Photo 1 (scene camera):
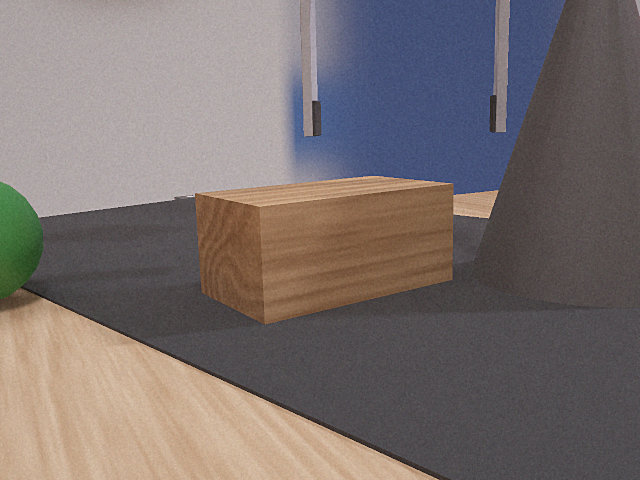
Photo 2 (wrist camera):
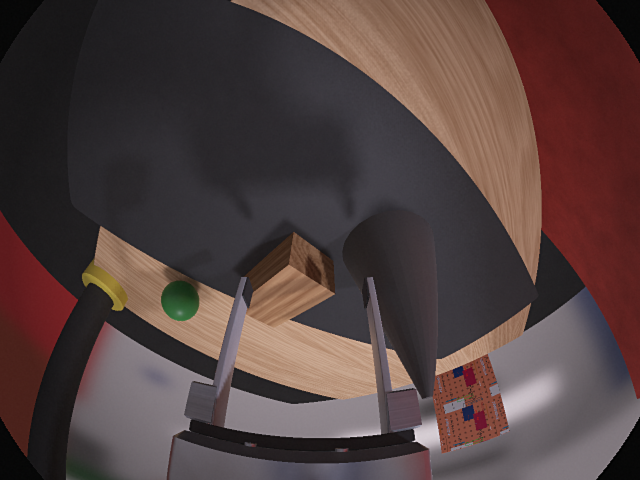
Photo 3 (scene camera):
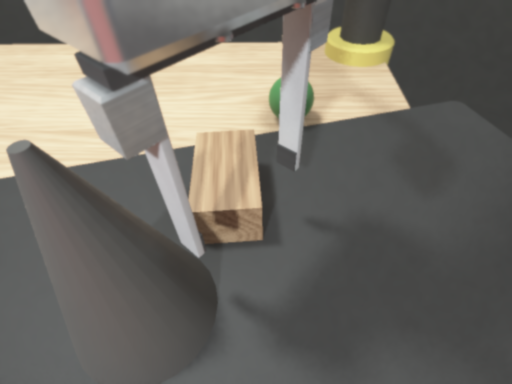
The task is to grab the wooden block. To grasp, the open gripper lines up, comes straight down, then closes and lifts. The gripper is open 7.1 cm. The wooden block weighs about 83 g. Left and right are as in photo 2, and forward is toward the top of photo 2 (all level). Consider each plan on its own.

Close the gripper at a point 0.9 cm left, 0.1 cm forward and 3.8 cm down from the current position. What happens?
It slips out as the fingers close.

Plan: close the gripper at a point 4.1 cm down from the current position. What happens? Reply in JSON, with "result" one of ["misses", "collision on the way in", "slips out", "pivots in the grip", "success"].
{"result": "collision on the way in"}

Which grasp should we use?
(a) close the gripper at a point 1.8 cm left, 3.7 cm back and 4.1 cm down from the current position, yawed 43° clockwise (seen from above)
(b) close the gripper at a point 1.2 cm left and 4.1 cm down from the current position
(a)
